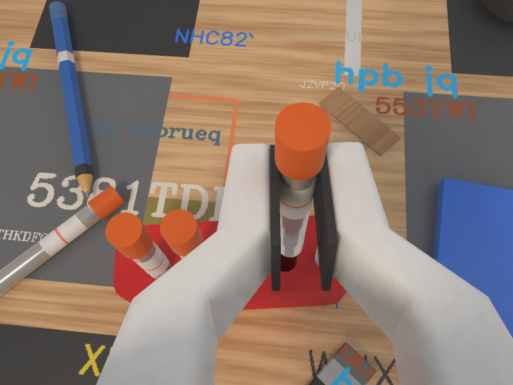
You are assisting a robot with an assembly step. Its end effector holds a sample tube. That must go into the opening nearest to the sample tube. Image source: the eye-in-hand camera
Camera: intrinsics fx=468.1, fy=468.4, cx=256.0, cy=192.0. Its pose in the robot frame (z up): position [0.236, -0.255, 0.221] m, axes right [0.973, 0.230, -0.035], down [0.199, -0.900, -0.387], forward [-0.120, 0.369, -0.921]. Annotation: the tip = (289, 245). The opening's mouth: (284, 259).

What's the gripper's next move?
Move the sample tube 0.002 m left and 0.001 m down in the image. Then guide it straight in.
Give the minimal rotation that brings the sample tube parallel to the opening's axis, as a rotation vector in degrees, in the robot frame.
[0, 0, 0]
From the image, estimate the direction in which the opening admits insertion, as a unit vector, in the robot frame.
[0.00, 0.00, -1.00]
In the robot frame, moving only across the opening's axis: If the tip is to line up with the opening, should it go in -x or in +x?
-x
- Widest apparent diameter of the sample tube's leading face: 23 px
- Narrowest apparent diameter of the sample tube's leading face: 22 px
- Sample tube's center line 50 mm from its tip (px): (295, 193)
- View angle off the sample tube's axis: 16°
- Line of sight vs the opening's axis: 15°
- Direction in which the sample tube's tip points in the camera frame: [0.03, 0.39, 0.92]
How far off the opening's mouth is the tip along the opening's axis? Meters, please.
Hard to tell from nearly end-on: probably 0.008 to 0.028 m. A look from the side would help.
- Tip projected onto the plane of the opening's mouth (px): (288, 256)
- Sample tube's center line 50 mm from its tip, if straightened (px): (295, 193)
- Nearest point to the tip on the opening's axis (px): (285, 248)
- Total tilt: 0°
